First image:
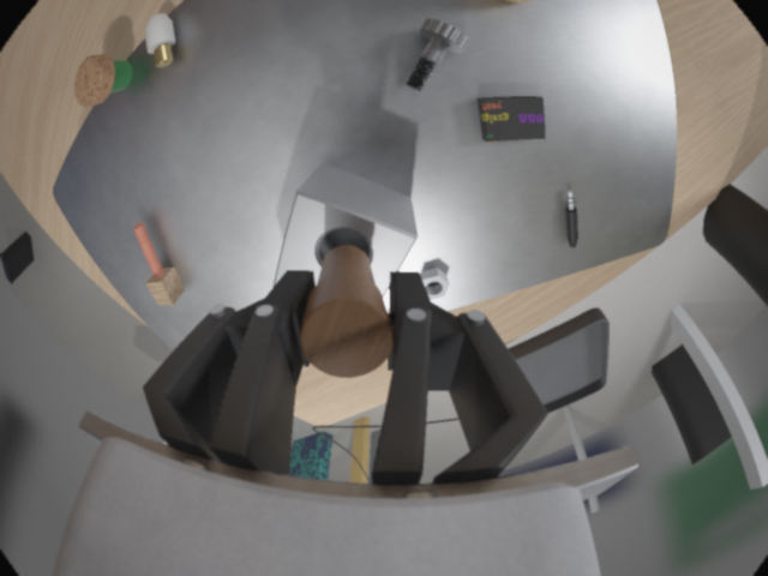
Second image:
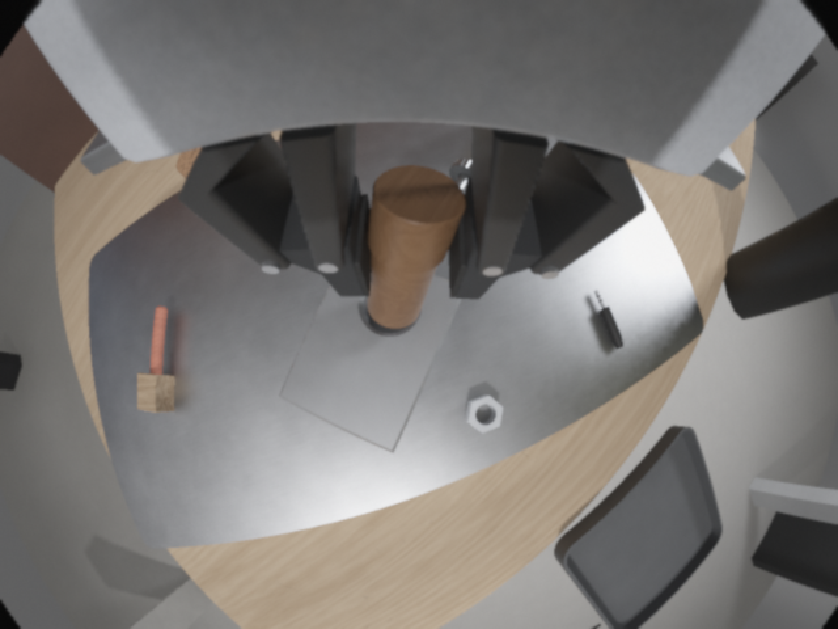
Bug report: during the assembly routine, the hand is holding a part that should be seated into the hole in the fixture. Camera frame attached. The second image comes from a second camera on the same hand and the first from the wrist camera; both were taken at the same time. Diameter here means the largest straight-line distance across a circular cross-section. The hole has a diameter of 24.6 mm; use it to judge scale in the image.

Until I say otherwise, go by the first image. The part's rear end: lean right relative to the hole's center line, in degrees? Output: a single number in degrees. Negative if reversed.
3.6

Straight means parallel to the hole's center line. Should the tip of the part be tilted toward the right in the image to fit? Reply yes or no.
yes

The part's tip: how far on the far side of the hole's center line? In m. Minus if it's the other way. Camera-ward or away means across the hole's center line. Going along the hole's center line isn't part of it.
0.001

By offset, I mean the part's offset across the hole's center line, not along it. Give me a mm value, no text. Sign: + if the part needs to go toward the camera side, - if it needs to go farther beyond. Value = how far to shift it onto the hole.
1

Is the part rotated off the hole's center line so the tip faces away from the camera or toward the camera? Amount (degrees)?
17.5 degrees away

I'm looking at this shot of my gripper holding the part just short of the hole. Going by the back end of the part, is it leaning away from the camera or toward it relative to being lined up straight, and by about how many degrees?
Toward the camera, 17.5°
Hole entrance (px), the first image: [343, 254]
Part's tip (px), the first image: [346, 269]
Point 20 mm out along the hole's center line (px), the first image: [337, 279]
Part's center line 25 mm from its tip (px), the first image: [346, 291]
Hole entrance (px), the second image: [389, 305]
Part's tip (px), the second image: [394, 304]
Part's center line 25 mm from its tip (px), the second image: [402, 267]
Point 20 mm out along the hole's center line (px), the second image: [386, 292]
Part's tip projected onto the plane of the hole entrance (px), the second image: [395, 309]
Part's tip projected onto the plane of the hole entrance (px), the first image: [348, 257]
